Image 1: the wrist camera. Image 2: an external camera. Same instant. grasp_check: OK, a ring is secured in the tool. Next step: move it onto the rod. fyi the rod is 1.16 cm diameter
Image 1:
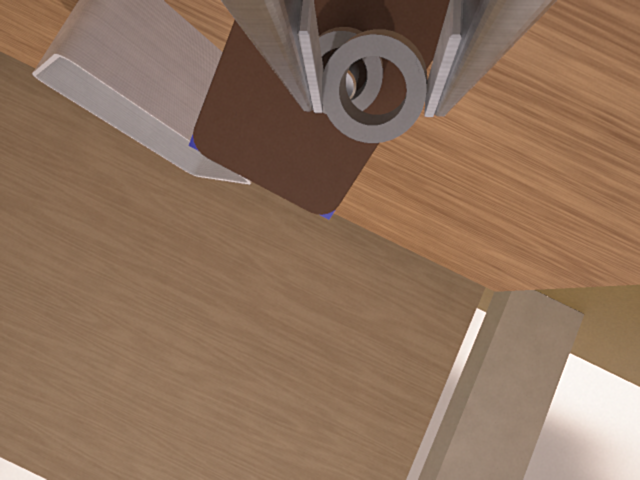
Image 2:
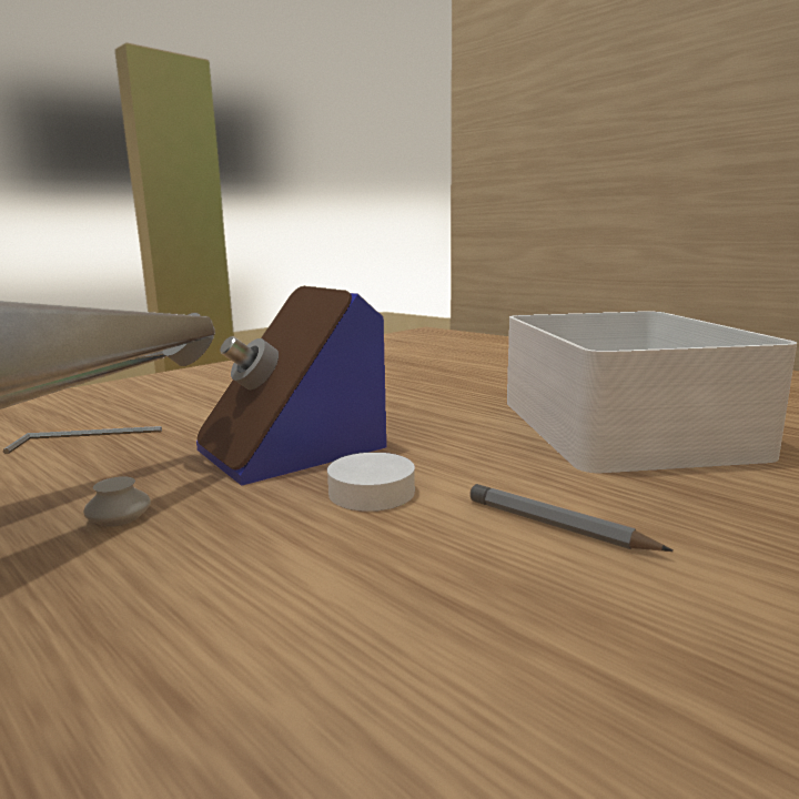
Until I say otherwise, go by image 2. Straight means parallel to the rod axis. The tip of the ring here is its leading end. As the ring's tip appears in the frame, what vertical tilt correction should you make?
Tip tilted up

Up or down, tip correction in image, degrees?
Up 3.3°

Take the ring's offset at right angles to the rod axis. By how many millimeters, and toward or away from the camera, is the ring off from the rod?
8 mm away from the camera.

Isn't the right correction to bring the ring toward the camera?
Yes

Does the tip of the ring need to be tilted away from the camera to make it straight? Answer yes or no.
no

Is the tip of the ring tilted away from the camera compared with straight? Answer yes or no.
yes

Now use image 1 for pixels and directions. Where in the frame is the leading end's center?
[377, 83]

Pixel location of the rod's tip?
[337, 86]

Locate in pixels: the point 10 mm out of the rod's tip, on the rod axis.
[334, 95]

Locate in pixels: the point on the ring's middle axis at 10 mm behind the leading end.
[372, 91]

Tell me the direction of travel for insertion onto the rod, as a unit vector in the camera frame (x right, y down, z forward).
[0.12, -0.53, 0.84]

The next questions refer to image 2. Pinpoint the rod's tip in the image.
[226, 344]

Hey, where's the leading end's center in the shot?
[196, 345]

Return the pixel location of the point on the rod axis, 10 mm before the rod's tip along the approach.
[211, 333]

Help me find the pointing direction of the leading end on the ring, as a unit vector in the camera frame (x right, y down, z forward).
[0.54, 0.52, 0.66]

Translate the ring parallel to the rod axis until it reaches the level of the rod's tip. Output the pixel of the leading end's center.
[211, 355]

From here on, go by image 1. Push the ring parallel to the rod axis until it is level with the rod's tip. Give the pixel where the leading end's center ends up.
[377, 75]

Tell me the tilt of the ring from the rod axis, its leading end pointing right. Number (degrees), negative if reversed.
6.1

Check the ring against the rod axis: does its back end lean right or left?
left
